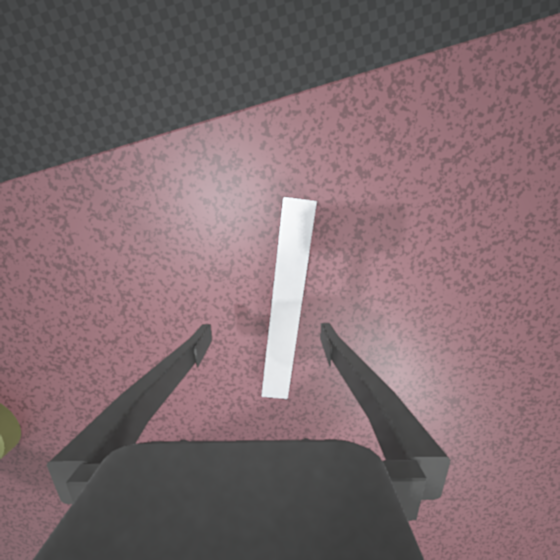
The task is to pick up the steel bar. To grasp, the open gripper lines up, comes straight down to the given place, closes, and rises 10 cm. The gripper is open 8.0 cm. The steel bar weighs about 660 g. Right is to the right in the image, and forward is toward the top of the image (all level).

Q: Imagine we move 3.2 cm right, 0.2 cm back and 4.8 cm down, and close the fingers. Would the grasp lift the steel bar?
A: Yes.
